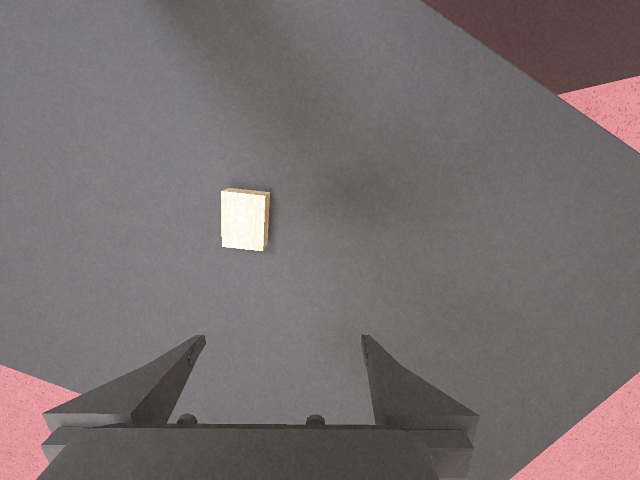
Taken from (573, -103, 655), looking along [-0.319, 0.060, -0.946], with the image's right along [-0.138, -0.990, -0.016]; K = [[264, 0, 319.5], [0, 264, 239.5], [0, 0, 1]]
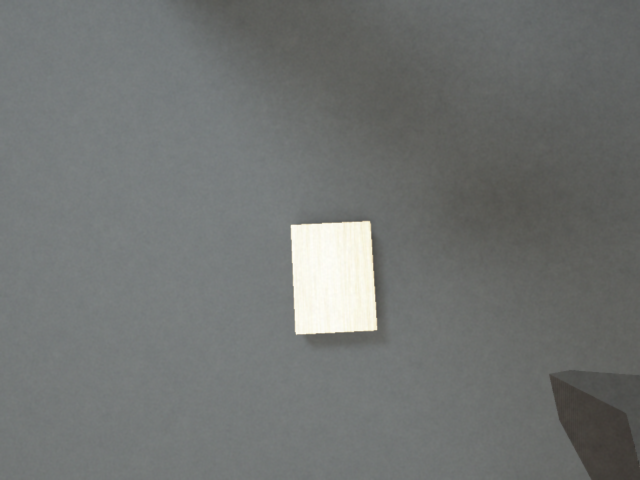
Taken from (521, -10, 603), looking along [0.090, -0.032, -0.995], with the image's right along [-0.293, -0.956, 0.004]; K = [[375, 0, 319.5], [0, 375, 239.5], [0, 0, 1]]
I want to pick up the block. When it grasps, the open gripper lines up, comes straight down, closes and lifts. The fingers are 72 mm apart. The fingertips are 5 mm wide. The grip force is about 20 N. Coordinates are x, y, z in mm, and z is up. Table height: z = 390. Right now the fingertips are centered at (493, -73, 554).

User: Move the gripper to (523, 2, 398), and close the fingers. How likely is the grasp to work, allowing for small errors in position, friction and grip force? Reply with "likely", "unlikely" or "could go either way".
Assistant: unlikely
